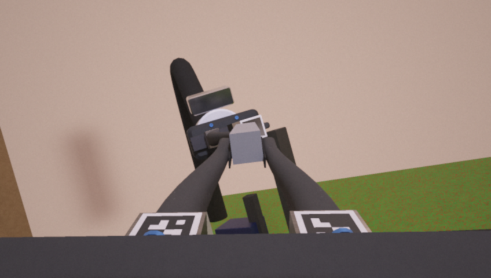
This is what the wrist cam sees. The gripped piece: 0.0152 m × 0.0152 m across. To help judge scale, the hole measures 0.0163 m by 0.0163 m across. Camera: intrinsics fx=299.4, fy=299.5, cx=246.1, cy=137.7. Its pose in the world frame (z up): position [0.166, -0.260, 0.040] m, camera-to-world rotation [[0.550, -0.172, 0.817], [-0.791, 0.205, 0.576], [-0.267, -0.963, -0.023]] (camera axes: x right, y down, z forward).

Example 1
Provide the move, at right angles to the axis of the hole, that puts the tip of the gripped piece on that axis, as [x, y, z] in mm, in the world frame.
[6.5, -5.9, 1.0]

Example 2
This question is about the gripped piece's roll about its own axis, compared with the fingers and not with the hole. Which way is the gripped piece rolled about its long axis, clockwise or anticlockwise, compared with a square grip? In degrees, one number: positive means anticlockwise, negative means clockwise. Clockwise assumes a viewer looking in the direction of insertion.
6

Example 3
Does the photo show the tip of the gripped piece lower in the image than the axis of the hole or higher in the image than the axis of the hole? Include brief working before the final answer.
Leading end at (246, 132), hole at (253, 128)
Gap along the axis ≈ 8.0 mm
Pushed straight in, it lands at (244, 132)
Its miss has a component of 4.0 px toward the bottom of the picture
Scale that way ≈ 1.19 px/mm
Offset = 4.0 / 1.19 = 3.4 mm
=> lower

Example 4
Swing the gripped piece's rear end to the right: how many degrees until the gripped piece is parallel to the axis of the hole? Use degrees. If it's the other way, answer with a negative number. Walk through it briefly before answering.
Leading end at (246, 132)
50 mm back along its center line: (246, 138)
If it were straight, that would be at (264, 130)
The difference has a component of 17.0 px to the left
At about 1.49 px/mm, that's 17.0 / 1.49 = 11.4 mm
Its rear end leans asin(11.4 / 50) = 13° that way, so its leading end points to the right
=> 13

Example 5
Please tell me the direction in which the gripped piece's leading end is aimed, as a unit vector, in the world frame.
[0.83, 0.55, 0.07]

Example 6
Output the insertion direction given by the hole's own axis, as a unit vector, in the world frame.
[0.67, 0.74, 0.03]

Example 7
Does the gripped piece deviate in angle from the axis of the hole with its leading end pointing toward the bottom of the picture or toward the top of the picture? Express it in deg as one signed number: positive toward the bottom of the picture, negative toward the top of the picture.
-6

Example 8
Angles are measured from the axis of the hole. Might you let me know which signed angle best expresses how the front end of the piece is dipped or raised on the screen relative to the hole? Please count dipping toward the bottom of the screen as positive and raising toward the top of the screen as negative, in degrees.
-6°
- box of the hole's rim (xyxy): [242, 116, 265, 140]
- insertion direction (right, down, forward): [-0.23, 0.01, 0.97]
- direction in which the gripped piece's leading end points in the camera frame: [0.00, -0.10, 1.00]
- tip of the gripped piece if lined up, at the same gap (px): (256, 128)
